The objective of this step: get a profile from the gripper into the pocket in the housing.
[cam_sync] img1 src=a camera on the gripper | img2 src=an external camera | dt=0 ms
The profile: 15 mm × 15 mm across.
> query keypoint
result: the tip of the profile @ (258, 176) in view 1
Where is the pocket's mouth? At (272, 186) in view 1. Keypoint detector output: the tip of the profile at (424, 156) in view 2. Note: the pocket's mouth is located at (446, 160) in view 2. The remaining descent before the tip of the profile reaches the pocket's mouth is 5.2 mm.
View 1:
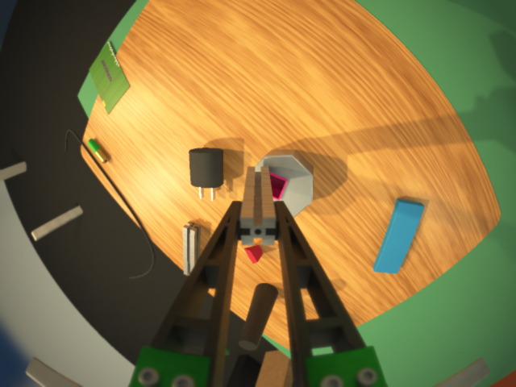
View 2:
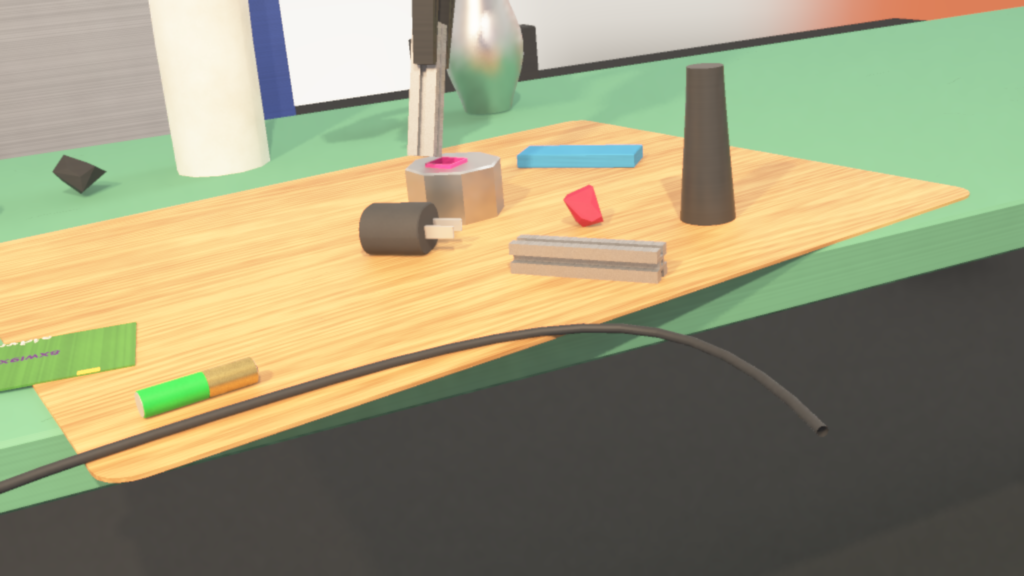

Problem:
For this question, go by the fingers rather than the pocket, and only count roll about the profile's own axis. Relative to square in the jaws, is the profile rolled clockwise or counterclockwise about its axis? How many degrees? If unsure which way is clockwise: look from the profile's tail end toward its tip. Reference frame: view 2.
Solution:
0 degrees
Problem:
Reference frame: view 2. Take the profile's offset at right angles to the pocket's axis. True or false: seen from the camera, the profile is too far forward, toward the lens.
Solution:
True
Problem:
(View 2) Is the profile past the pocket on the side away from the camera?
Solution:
No
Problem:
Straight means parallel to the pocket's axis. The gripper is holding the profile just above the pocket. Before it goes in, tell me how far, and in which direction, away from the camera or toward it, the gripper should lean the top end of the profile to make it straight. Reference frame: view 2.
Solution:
13 degrees, toward the camera
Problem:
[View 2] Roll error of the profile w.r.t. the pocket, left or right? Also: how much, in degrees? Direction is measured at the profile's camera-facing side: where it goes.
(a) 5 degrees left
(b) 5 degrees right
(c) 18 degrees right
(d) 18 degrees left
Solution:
c
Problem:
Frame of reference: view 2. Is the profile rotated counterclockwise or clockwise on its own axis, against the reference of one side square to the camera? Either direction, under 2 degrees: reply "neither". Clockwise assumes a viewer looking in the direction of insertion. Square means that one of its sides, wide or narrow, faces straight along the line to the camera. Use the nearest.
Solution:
Clockwise
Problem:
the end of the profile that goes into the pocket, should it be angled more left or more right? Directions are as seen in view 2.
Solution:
right
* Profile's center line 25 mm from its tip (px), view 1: (258, 189)
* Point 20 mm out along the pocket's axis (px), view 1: (266, 195)
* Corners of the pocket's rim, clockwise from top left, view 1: (266, 173), (285, 181), (278, 198), (259, 191)
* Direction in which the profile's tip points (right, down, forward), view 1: [0.00, -0.41, 0.91]
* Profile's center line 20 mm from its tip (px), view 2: (426, 119)
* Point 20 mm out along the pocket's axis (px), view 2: (442, 125)
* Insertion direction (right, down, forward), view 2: [0.08, 0.94, 0.33]
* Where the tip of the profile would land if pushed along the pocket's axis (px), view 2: (425, 165)
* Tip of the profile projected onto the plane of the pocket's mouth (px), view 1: (259, 174)
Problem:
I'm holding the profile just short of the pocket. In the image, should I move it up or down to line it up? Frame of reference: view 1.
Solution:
down
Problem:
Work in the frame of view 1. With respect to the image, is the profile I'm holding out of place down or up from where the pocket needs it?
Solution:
up
